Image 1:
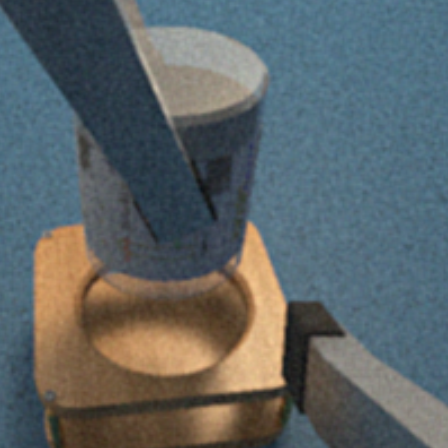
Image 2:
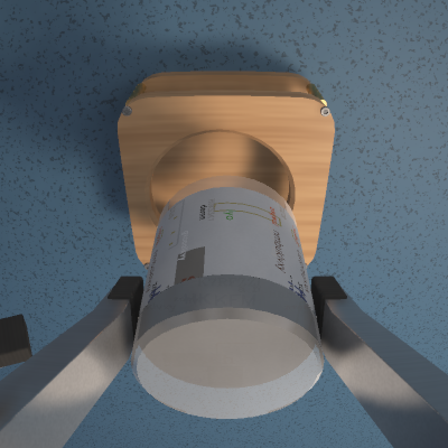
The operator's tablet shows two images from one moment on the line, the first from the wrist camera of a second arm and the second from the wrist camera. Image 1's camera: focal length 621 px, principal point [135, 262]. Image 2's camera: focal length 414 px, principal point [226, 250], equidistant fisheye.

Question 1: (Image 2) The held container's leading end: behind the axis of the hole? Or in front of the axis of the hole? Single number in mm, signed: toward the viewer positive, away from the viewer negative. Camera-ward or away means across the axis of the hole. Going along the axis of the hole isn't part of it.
0.3
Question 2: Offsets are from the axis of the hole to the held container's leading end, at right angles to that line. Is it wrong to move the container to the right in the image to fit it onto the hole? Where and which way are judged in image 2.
Yes
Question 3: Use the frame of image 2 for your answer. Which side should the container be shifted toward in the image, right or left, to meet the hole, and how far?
Left, 3.4 mm
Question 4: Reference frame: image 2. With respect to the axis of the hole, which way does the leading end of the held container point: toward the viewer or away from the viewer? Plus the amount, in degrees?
0 degrees
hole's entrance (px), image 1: [164, 301]
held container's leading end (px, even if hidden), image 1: [163, 245]
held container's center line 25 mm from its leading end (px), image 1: [165, 191]
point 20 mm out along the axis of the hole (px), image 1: [165, 265]
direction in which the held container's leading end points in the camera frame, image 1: [0.01, 0.72, 0.70]
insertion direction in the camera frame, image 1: [0.01, 0.72, 0.70]
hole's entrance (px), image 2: [219, 199]
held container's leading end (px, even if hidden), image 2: [227, 233]
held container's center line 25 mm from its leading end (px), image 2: [227, 274]
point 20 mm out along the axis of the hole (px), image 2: [219, 224]
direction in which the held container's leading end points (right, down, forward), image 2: [0.00, -0.64, 0.77]
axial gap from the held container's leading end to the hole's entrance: 26.9 mm
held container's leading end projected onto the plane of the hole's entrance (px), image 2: [227, 199]
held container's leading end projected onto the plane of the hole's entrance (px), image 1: [162, 295]
